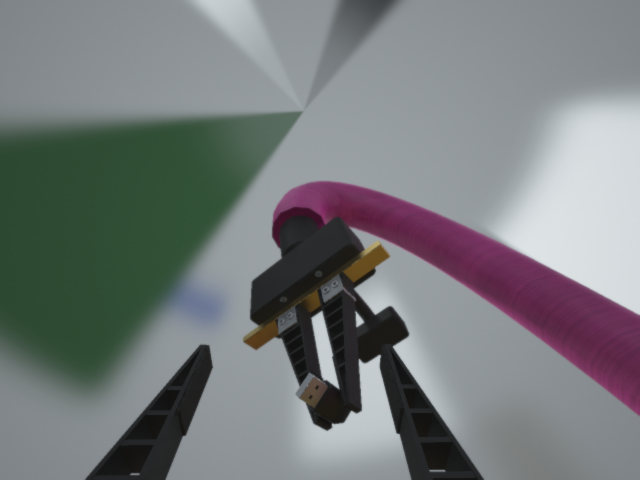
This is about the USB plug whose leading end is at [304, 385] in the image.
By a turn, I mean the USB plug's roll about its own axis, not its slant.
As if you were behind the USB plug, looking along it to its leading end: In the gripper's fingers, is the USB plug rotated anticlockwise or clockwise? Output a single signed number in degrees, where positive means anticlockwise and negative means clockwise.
-32

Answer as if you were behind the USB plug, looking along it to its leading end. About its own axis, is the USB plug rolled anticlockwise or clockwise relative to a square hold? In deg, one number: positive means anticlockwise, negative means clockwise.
-32
